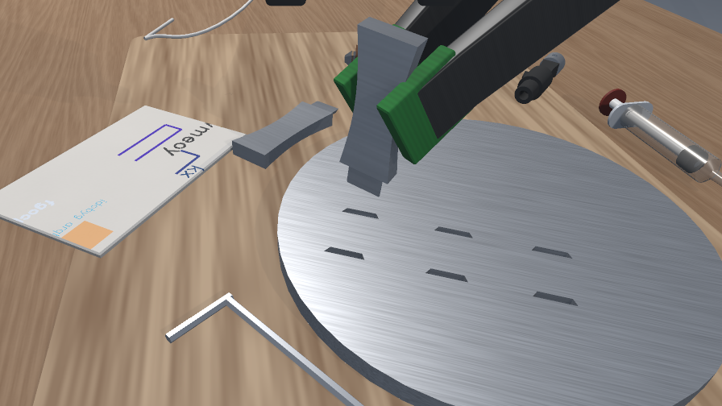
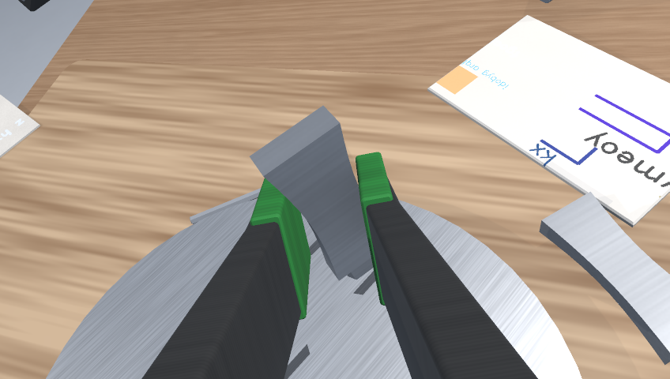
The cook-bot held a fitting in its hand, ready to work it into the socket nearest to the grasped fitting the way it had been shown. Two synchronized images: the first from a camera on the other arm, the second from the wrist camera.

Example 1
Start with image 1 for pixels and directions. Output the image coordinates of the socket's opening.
(360, 213)
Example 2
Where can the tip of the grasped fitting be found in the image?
(364, 187)
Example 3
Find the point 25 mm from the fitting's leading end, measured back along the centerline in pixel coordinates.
(374, 132)
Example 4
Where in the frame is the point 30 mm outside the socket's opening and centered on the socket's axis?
(366, 144)
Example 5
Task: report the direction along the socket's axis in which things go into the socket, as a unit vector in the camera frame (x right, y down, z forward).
[-0.07, 0.79, 0.61]
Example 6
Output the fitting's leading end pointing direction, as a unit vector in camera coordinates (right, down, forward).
[-0.13, 0.72, 0.68]
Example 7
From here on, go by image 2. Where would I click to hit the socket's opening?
(371, 279)
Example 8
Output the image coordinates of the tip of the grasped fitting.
(369, 266)
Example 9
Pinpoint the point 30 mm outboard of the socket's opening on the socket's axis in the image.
(355, 230)
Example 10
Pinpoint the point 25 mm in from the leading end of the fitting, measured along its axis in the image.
(344, 224)
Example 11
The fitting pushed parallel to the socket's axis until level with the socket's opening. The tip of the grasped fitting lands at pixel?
(374, 282)
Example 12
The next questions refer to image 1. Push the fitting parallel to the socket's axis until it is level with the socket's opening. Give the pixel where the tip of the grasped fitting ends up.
(362, 210)
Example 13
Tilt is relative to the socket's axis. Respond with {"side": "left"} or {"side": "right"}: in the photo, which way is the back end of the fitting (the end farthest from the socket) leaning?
{"side": "right"}
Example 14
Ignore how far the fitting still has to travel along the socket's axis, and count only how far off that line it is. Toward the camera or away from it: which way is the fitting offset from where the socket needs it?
Away
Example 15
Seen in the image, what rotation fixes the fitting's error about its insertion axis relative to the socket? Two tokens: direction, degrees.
anticlockwise 15
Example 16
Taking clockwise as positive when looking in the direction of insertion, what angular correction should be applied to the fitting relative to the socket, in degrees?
-15°
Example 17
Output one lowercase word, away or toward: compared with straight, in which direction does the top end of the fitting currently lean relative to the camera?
toward
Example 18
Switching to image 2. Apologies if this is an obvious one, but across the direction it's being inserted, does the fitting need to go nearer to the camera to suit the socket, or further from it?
further
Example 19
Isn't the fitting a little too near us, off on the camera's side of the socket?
Yes
